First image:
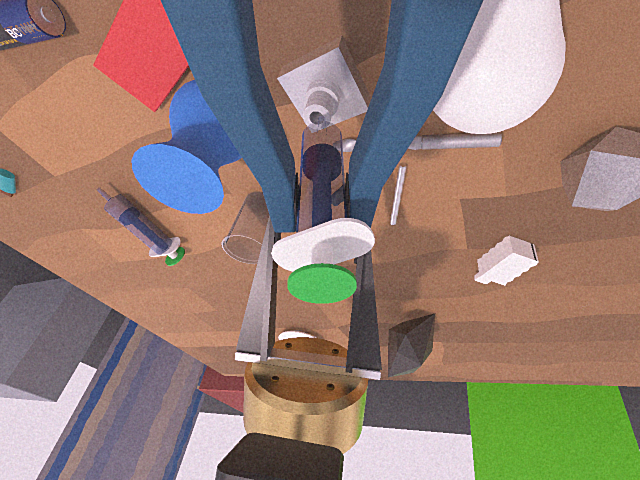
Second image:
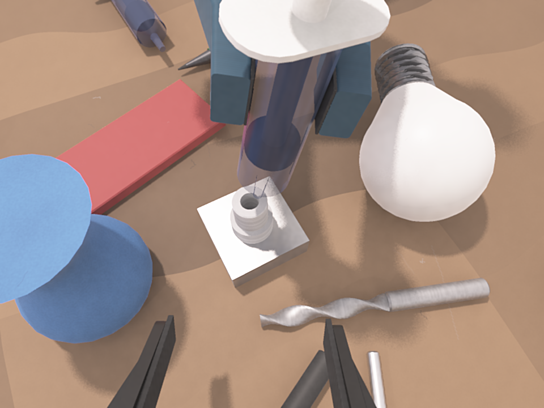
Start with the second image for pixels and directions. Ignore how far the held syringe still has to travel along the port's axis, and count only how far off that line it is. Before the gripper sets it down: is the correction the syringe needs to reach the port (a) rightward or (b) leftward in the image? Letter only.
b
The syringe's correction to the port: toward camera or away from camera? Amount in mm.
Toward camera, 1.0 mm.
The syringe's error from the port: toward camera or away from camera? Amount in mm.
Away from camera, 1.0 mm.
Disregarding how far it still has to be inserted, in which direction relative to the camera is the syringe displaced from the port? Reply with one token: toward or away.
away
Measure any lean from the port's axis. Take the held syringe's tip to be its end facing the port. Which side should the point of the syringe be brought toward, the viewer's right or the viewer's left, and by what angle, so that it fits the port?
The viewer's right, 9°
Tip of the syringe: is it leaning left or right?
Left.
